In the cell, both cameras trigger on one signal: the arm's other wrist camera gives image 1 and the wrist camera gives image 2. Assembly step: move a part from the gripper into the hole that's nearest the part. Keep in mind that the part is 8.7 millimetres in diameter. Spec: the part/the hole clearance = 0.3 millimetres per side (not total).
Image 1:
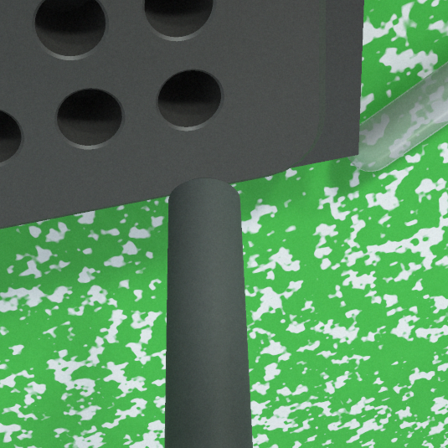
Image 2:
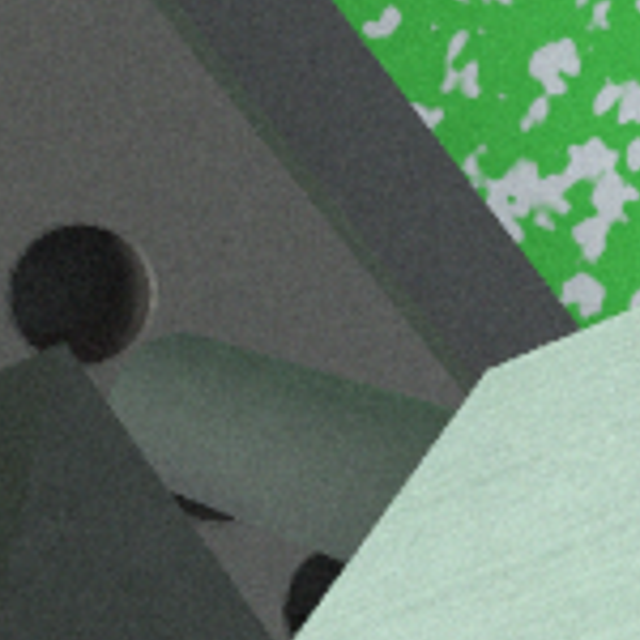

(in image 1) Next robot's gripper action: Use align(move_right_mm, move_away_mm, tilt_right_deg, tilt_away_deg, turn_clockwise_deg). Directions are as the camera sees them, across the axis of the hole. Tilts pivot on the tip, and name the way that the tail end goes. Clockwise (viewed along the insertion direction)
align(2.6, 1.9, 14, -11, 0)
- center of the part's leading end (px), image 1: [204, 197]
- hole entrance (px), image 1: [190, 100]
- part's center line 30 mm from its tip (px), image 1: [208, 430]
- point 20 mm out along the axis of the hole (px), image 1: [219, 179]
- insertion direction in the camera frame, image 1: [-0.18, -0.61, 0.77]
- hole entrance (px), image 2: [82, 296]
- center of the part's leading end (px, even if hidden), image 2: [171, 408]
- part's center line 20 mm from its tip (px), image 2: [372, 477]
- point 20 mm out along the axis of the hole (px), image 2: [139, 341]
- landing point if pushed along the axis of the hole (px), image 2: [95, 341]
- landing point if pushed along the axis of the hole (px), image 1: [169, 96]
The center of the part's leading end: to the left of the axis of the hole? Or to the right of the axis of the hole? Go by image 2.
right
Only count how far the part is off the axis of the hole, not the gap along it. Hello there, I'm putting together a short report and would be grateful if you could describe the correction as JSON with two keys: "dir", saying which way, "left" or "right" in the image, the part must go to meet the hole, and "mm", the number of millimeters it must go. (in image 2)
{"dir": "left", "mm": 0.8}
